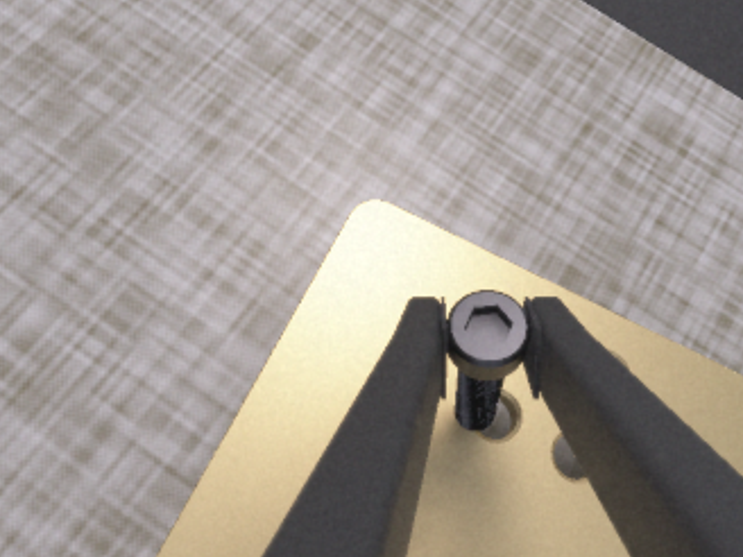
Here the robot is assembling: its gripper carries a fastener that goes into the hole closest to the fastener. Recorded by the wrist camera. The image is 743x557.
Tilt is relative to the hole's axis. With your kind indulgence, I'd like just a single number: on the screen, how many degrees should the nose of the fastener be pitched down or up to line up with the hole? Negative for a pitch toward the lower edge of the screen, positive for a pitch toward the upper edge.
+8°
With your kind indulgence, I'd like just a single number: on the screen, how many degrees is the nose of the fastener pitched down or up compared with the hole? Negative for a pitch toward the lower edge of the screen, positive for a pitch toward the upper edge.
-8°
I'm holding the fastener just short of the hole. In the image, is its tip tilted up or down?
Down
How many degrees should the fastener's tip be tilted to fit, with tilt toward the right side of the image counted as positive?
-9°
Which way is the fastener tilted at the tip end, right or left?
Right
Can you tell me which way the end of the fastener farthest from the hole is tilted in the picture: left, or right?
Left
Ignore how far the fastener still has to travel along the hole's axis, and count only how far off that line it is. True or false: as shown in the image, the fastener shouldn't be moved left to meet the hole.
True
